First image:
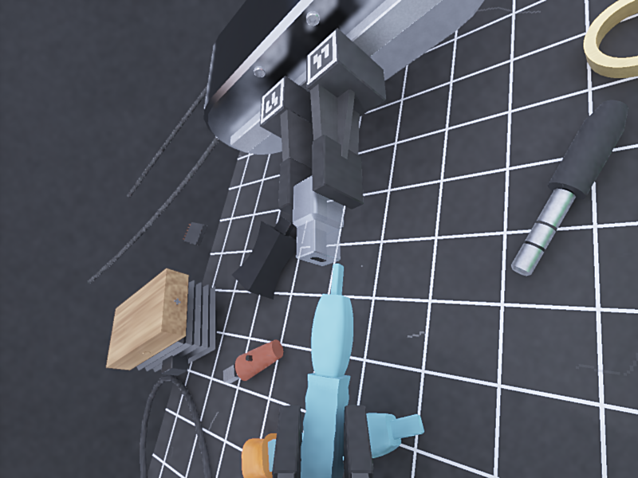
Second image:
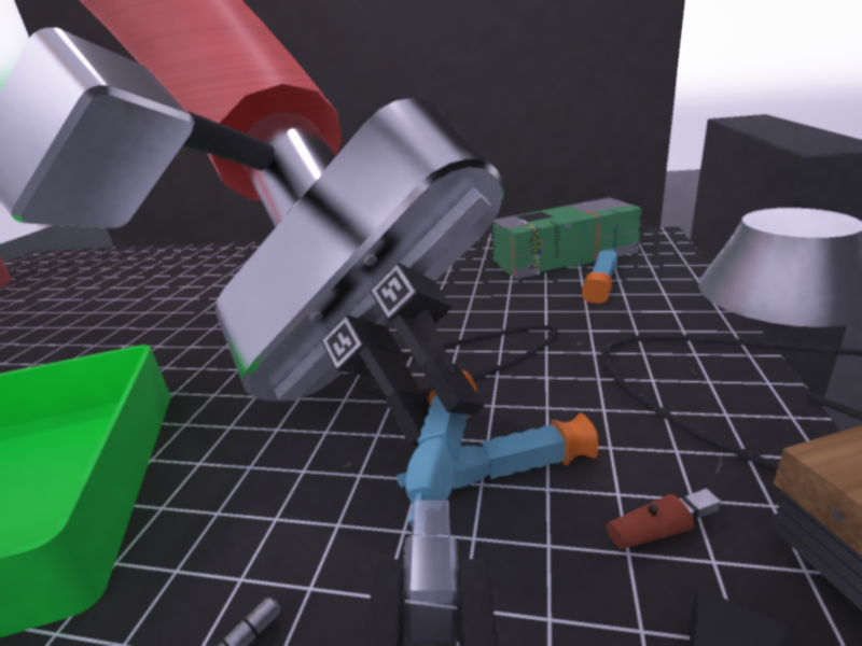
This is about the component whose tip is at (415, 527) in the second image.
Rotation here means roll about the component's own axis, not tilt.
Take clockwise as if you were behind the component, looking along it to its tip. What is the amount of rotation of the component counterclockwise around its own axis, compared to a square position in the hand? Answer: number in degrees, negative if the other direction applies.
22
